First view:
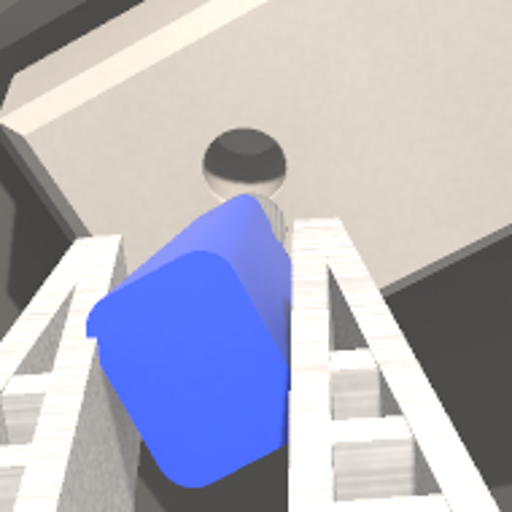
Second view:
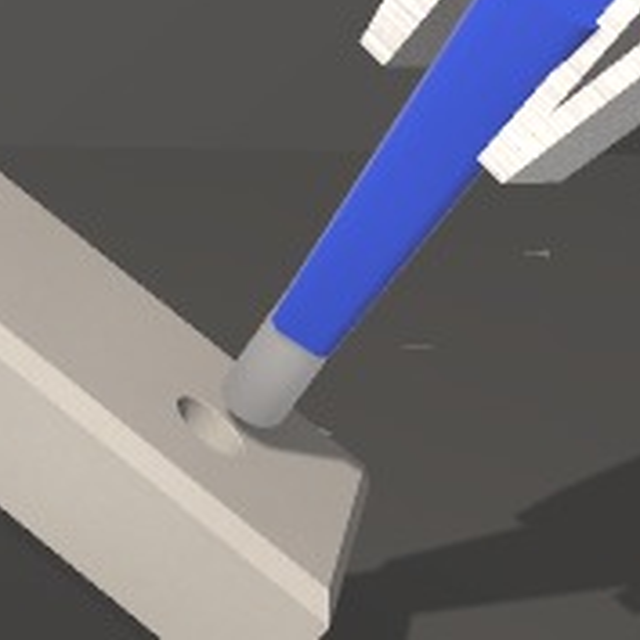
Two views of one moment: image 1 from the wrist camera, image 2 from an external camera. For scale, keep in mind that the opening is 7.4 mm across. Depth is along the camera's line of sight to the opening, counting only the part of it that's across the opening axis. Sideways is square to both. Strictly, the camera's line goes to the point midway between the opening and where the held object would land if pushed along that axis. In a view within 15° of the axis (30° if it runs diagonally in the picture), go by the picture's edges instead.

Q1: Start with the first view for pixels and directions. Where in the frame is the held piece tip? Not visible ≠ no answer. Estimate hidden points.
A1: [250, 228]

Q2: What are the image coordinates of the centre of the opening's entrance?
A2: [244, 168]

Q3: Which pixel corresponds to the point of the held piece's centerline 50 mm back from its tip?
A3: [206, 346]

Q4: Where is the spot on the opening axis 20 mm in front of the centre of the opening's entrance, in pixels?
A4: [238, 269]

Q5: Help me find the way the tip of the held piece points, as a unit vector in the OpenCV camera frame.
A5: [0.04, -0.21, 0.98]

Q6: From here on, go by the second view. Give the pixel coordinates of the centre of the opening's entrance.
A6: [210, 426]

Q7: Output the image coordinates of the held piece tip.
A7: [251, 401]

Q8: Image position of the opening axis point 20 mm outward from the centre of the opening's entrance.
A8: [346, 274]

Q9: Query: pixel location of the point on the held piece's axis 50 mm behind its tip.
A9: [522, 27]

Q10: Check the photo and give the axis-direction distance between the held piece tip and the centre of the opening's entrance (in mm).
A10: 3 mm

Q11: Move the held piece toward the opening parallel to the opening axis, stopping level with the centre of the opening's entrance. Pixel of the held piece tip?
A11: [233, 421]

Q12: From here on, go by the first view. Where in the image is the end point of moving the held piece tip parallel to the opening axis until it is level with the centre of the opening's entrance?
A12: [250, 215]

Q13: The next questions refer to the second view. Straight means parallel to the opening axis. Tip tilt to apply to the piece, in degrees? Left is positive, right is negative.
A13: +5°

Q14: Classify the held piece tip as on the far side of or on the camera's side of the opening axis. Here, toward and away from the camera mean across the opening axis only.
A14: far side

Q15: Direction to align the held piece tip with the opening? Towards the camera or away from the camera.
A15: towards

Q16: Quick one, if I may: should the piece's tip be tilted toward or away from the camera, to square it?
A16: Toward

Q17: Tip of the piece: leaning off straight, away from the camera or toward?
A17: Away

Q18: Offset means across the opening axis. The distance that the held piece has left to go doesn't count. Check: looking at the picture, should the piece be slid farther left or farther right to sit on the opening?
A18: Farther left

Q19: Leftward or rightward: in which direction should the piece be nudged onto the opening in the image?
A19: Leftward
